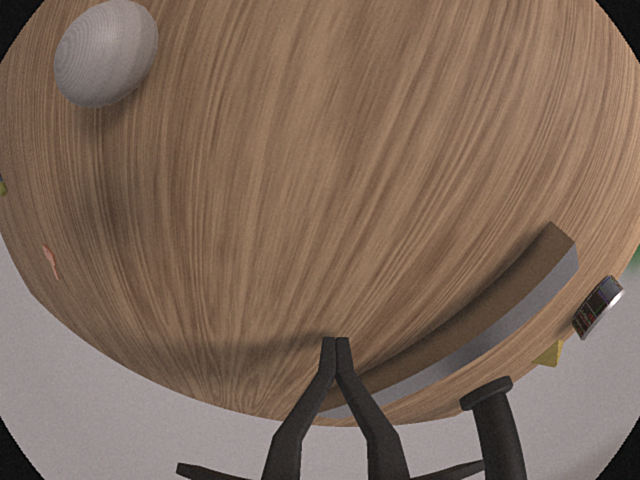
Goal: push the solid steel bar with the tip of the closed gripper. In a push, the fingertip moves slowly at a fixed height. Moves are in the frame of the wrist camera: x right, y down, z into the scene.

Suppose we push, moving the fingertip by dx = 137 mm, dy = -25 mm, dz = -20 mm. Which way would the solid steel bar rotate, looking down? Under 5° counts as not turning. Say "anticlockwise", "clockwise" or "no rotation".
clockwise

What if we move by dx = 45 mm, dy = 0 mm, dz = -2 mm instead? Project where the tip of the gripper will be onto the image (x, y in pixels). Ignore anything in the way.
(413, 338)

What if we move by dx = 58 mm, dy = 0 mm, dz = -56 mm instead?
(486, 382)
